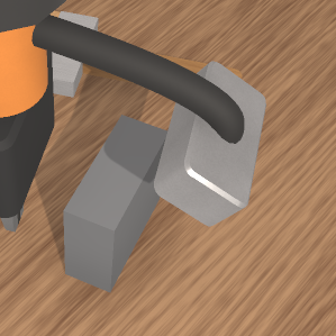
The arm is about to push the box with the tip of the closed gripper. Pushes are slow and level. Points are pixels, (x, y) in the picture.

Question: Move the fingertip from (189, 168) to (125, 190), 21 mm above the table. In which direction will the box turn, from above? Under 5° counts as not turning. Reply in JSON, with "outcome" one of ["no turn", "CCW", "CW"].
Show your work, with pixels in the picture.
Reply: In the picture, it goes mostly left.
The center of mass is at (116, 204). Projected to the push's height, it's at (115, 214).
The push's line passes above the center of mass.
Pushing left, above the center of mass, turns it counterclockwise.
Answer: {"outcome": "CCW"}
